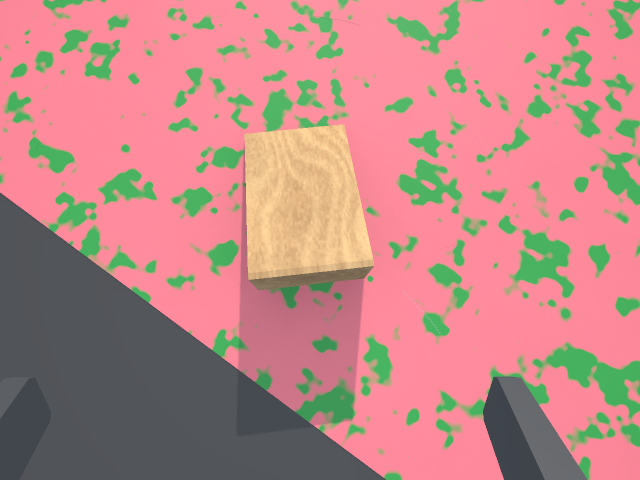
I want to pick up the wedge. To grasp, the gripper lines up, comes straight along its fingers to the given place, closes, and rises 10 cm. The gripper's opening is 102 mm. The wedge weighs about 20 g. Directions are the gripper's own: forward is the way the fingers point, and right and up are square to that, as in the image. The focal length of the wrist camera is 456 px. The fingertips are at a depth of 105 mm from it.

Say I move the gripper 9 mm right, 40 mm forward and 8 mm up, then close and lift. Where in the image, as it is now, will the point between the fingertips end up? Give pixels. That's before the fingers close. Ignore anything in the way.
(306, 266)

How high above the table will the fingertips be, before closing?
28 mm

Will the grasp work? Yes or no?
No

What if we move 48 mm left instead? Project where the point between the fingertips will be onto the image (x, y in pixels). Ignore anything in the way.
(57, 395)
